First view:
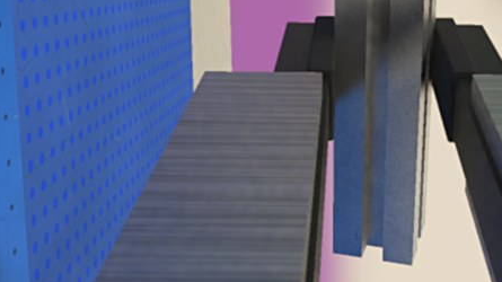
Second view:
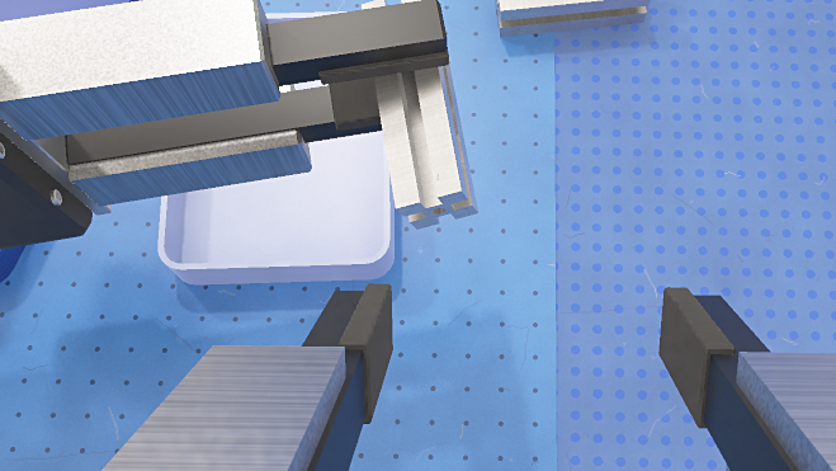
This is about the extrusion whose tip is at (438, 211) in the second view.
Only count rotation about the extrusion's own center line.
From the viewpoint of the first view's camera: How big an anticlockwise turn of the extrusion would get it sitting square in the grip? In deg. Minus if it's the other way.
14.4
